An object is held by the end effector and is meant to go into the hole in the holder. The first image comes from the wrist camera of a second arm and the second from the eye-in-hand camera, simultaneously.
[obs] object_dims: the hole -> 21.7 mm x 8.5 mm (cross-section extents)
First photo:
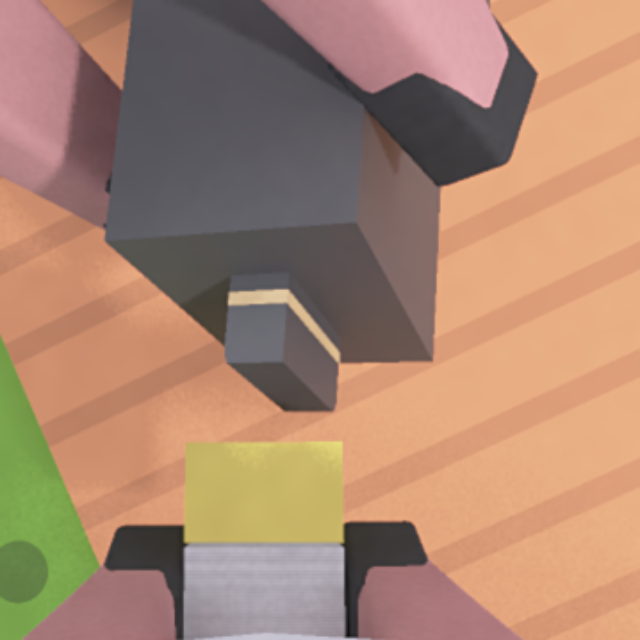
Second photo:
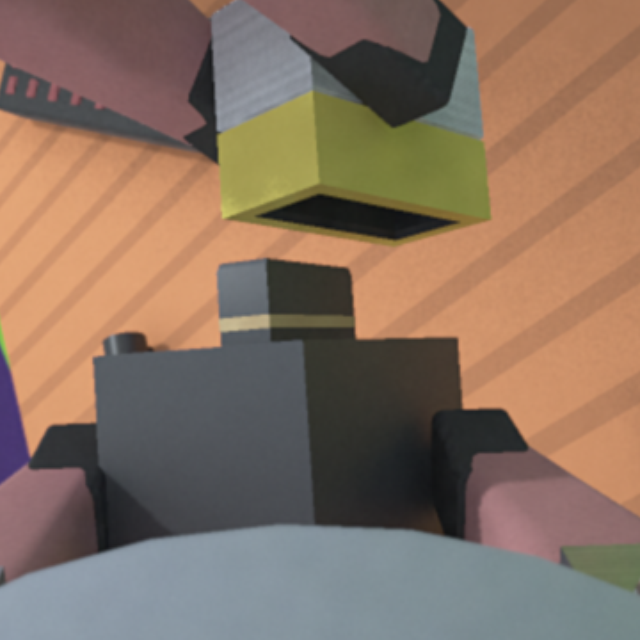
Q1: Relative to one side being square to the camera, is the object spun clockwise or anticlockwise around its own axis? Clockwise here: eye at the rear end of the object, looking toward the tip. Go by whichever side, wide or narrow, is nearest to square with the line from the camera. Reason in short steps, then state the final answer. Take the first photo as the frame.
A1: Across its tip, its midline runs from (258, 389) to (310, 389)
Square to the camera, that would run from (256, 387) to (311, 391)
So it's rolled about 19° clockwise
Answer: clockwise
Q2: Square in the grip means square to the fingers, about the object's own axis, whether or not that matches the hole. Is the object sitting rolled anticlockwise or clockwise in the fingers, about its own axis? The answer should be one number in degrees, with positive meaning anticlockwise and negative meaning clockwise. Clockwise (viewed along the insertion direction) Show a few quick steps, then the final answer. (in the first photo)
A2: Across its tip, its midline runs from (258, 389) to (310, 389)
Square in the fingers, that would run from (266, 393) to (302, 385)
So it's rolled about 31° anticlockwise
Answer: +31
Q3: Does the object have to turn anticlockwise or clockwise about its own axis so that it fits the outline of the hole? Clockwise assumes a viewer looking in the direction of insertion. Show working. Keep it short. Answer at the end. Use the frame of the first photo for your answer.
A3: Across its tip, its midline runs from (258, 389) to (310, 389)
Matched to the hole, that would run from (256, 387) to (311, 391)
So it's rolled about 17° clockwise
Answer: anticlockwise
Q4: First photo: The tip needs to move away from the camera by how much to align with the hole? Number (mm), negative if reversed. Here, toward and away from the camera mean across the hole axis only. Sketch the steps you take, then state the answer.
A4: The first photo: tip at (283, 389), hole at (267, 460)
The second photo: tip at (287, 265), hole at (361, 219)
Let g be the gap along the axis, d the offset away from the first photo's camera, and s the offset to the right in the first photo
s ≈ 1.7 mm
In the first photo it looks 7.1 mm out along the axis: 0.99 g - 0.12 d = 7.1
In the second photo it looks -8.2 mm across the axis (right is positive): 0.68 d - 0.73 s = -8.2
Solving: g = 5.9 mm, d = -10.2 mm
Answer: +10.2
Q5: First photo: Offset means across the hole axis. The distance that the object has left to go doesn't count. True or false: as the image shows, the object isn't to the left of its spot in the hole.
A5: True
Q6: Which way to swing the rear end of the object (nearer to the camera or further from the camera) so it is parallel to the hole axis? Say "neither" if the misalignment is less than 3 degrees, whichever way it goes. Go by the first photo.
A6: nearer
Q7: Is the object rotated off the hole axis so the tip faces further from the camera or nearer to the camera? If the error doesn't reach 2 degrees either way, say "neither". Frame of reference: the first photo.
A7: nearer
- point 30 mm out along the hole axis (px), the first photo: (267, 199)
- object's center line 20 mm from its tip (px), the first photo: (298, 205)
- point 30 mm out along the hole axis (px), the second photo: (381, 487)
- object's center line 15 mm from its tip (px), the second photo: (297, 406)
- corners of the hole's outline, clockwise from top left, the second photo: (264, 215), (319, 196), (451, 222), (396, 238)
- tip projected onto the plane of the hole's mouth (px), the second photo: (284, 211)
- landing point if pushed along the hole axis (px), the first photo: (284, 447)
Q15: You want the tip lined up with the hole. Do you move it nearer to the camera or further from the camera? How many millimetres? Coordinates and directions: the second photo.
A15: 5.9 mm further
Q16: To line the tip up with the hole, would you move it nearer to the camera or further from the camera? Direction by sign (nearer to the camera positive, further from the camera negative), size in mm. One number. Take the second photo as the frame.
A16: -5.9
